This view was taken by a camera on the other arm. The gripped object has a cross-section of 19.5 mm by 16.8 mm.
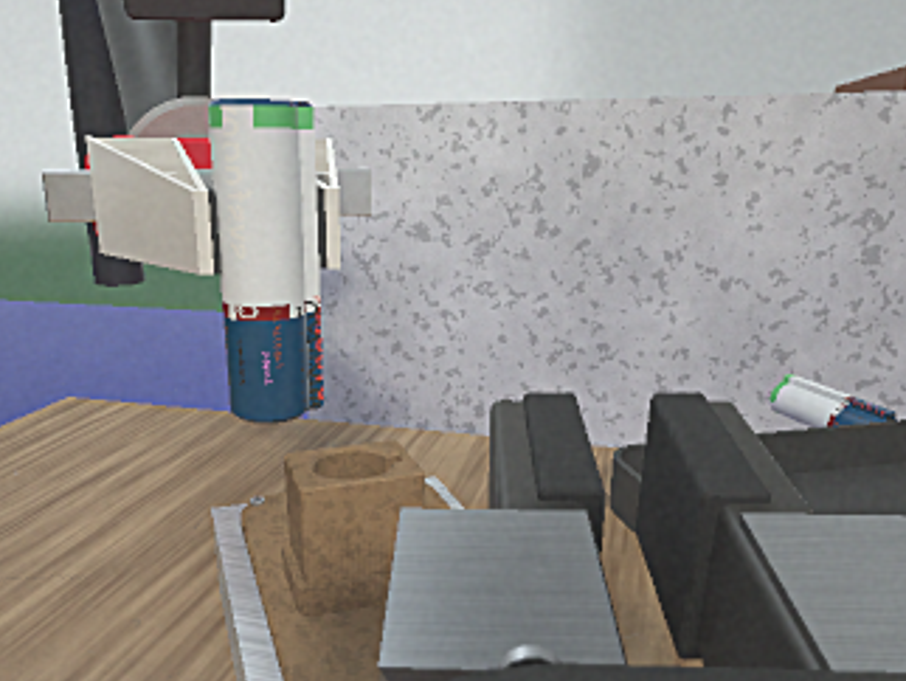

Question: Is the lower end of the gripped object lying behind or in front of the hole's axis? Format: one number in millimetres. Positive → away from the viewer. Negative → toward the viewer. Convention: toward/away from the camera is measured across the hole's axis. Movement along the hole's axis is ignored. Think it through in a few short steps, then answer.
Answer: Leading end at (270, 412), hole at (352, 462)
Gap along the axis ≈ 11.6 mm
Pushed straight in, it lands at (274, 462)
Its miss has a component of 5.2 px away from the viewer
Scale that way ≈ 1.73 px/mm
Offset = 5.2 / 1.73 = 3.0 mm
So: 3.0
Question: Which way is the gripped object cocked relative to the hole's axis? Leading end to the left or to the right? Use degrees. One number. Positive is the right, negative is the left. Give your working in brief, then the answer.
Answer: Leading end at (270, 412)
50 mm back along its center line: (256, 166)
If it were straight, that would be at (252, 166)
The difference has a component of 4.3 px to the right
At about 5.26 px/mm, that's 4.3 / 5.26 = 0.8 mm
Its tail end leans asin(0.8 / 50) = 1° that way, so its leading end points to the left
So: -1
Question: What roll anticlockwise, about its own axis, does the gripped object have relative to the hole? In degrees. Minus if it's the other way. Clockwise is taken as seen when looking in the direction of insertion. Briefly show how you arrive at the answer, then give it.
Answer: Across its leading end, its midline runs from (229, 416) to (310, 408)
Matched to the hole, that would run from (229, 416) to (310, 408)
So it's rolled about 0°
So: 0
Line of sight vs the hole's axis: 68°
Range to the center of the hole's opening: 17.5 cm
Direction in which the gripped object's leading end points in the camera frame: [0.00, 0.94, 0.34]
